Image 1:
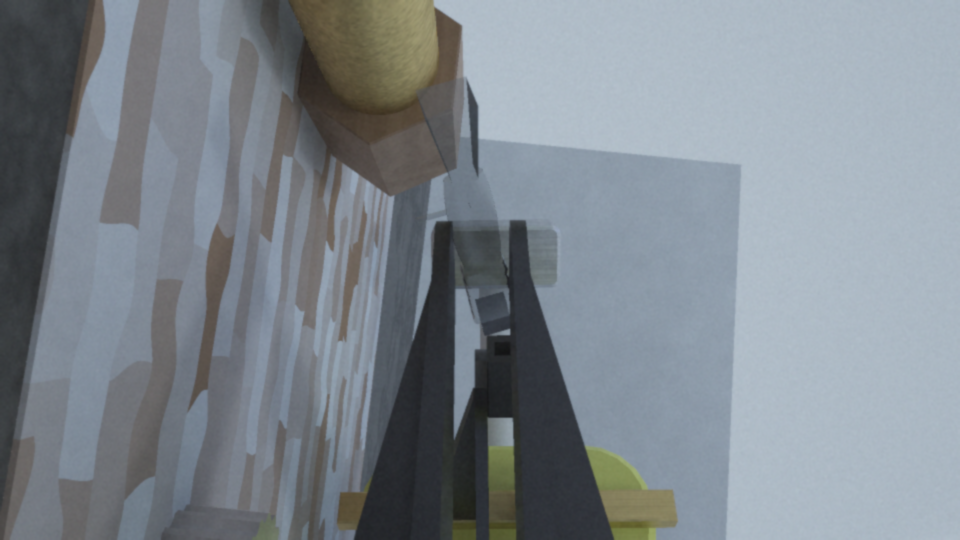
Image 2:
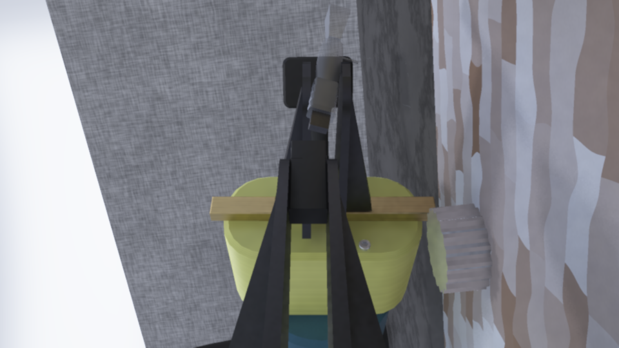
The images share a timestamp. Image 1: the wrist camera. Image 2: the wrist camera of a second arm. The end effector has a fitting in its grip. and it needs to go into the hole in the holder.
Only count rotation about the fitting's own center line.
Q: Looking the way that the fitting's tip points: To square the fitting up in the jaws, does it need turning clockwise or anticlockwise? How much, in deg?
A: 14° clockwise
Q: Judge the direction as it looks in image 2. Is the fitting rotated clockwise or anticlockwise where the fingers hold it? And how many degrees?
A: 14° clockwise
